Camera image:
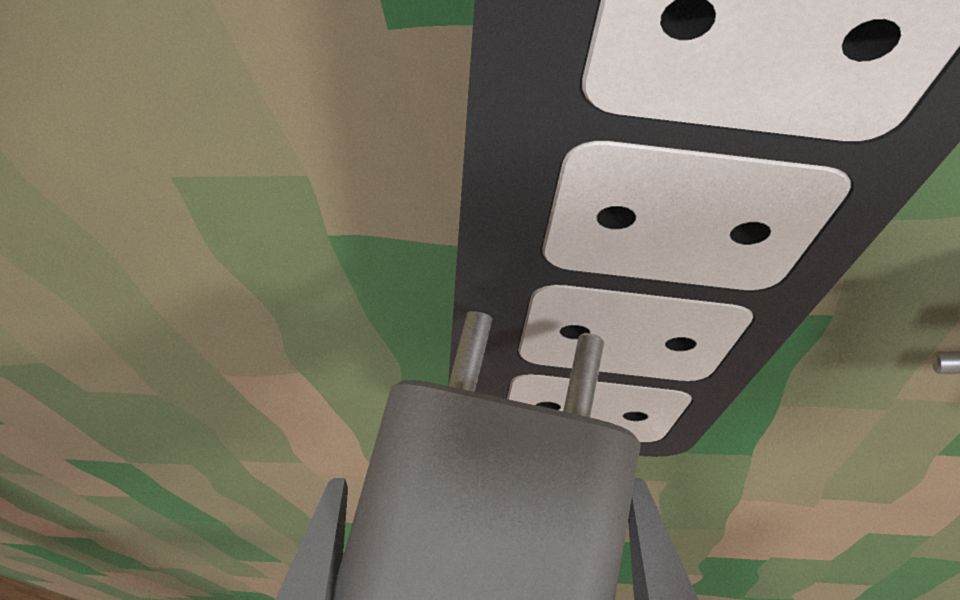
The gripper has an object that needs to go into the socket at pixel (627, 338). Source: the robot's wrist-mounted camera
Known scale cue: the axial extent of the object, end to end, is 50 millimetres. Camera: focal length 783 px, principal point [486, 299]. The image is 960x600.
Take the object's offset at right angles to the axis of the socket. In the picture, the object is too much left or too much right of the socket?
Too much left
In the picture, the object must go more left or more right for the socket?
More right
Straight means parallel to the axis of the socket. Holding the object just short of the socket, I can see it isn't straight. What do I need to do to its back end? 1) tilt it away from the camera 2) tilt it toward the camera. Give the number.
2
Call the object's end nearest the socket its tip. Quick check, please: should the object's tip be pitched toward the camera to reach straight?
No
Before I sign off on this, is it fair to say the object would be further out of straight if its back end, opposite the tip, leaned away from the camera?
Yes
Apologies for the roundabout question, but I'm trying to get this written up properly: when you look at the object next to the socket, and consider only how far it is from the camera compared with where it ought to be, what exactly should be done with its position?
Move it farther from the camera
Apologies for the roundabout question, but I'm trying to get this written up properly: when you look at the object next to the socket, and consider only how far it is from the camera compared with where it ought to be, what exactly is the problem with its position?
It's too close to the camera
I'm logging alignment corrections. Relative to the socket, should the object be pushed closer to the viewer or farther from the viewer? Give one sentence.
It should be pushed farther from the viewer.
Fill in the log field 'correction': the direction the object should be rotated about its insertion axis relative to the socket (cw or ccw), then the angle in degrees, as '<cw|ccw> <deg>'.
cw 4
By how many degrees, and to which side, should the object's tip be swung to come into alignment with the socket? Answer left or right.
9 degrees, left
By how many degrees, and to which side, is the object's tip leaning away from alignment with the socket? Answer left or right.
9 degrees, right
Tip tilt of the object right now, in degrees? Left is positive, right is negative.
-9°
